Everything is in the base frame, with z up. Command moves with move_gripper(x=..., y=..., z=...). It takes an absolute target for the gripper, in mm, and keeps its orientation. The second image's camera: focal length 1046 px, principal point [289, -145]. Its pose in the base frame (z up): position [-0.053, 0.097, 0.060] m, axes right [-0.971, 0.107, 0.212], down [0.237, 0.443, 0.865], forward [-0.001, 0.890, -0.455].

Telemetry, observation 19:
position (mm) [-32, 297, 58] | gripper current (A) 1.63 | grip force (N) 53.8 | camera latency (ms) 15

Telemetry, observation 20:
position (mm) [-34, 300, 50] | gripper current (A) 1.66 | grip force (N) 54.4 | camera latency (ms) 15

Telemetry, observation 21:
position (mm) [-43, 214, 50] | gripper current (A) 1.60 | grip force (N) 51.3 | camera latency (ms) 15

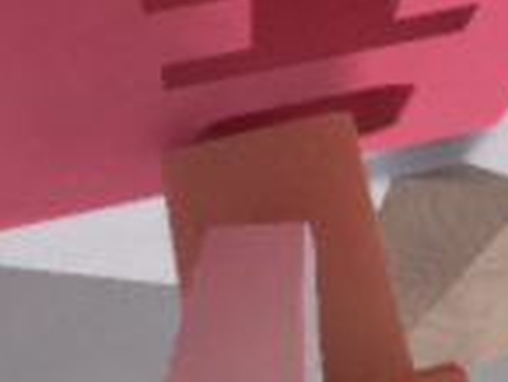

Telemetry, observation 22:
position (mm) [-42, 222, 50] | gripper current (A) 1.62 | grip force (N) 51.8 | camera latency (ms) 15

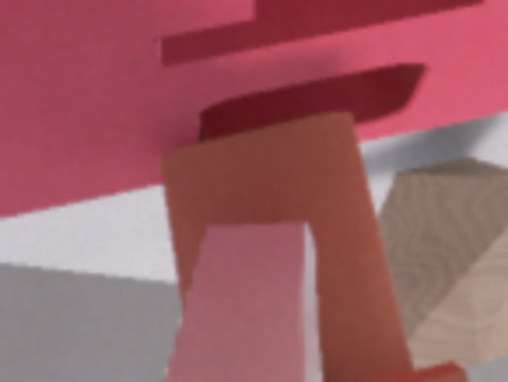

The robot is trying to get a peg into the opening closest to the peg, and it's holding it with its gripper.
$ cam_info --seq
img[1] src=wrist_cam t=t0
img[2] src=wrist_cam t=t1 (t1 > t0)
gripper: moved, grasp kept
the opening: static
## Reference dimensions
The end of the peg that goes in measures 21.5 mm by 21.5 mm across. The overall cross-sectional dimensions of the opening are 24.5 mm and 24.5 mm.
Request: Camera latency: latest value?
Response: 15 ms
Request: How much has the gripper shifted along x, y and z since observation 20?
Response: [-8, -78, 0]
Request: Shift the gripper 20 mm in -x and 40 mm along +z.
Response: move_gripper(x=-62, y=222, z=90)
